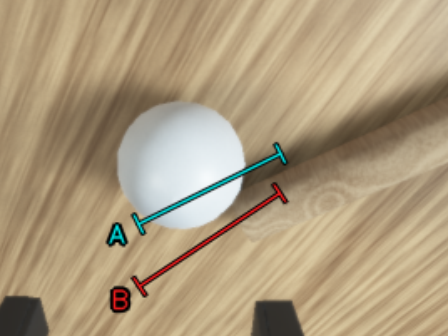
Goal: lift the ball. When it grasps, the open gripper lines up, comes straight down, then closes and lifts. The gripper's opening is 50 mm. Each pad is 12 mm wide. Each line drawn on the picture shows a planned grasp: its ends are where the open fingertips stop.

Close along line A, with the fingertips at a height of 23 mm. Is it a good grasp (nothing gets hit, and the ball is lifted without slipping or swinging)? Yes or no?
Yes
